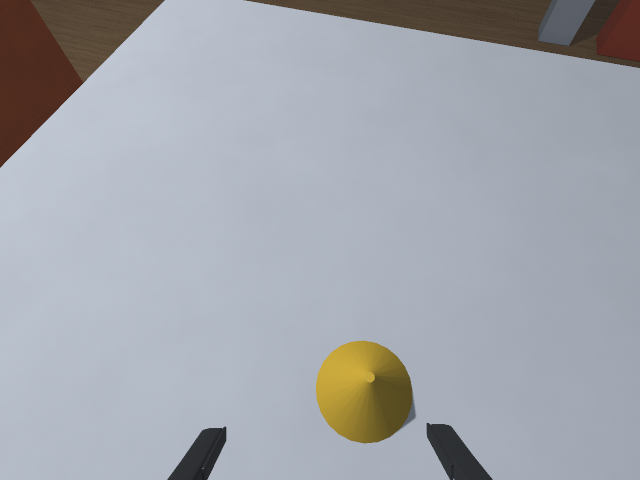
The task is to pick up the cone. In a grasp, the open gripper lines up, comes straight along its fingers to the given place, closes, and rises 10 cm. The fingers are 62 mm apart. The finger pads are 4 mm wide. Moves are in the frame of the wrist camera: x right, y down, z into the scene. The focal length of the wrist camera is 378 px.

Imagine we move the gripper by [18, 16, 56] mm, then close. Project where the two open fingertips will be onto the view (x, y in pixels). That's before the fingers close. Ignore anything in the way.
[296, 405] and [431, 402]

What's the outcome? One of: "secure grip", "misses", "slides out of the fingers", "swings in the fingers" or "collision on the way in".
slides out of the fingers
